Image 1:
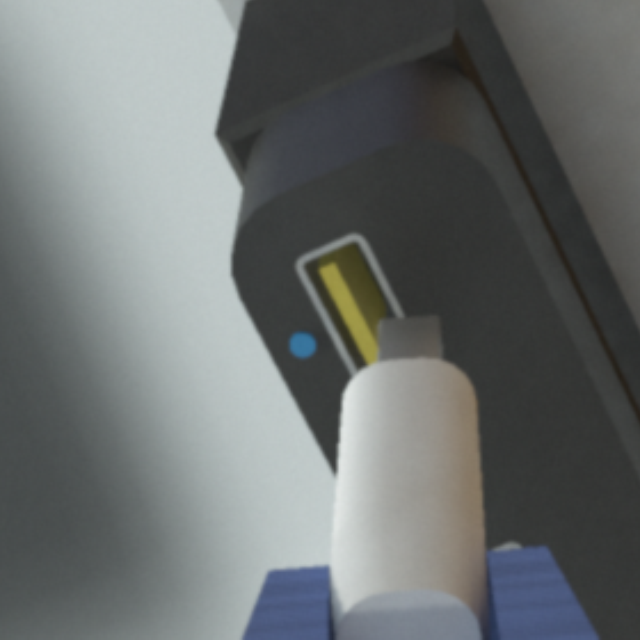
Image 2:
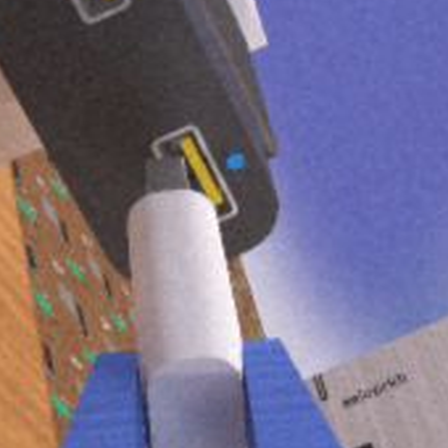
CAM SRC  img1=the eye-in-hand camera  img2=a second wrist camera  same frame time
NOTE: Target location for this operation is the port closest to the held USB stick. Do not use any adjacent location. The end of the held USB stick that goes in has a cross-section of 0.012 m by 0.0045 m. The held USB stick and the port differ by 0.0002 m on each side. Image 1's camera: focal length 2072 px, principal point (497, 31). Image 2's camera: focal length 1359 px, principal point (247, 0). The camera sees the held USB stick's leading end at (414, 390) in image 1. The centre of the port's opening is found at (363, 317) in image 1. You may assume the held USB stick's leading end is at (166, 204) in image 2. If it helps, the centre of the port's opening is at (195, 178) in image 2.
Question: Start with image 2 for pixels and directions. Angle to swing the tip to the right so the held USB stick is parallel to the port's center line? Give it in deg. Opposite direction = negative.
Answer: +1

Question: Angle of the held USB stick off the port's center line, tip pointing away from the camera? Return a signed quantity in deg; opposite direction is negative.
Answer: 0

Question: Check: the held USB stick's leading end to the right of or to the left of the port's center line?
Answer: left

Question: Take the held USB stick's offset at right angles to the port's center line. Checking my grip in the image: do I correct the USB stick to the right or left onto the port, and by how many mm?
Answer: Right, 4 mm

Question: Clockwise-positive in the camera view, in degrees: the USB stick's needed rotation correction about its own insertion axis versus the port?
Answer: -21°

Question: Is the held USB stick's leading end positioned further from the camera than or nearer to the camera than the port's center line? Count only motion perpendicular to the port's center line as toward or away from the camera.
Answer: nearer

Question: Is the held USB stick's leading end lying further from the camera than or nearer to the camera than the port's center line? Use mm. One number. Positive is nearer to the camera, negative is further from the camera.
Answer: +2

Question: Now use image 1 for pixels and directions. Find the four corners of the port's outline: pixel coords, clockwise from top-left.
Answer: (300, 263), (357, 238), (424, 369), (368, 393)

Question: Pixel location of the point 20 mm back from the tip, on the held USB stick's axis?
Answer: (413, 527)

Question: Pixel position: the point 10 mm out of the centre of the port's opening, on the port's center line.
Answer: (362, 373)

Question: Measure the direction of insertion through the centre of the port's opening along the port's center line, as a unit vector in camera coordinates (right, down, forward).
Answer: [-0.05, -0.28, 0.96]

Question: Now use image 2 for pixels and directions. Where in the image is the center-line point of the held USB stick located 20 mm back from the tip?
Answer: (180, 302)

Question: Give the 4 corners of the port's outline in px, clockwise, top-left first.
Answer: (154, 145), (191, 128), (234, 210), (198, 227)

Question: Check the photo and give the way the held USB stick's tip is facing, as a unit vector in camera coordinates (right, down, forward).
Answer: [-0.12, -0.34, 0.93]

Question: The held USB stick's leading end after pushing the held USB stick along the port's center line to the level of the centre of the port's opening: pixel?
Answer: (162, 166)

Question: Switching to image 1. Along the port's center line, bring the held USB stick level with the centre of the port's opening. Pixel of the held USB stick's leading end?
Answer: (412, 336)

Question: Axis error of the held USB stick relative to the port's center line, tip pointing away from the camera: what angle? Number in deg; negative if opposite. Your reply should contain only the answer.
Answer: 0

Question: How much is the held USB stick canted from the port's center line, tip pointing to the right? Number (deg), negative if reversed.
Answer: +1
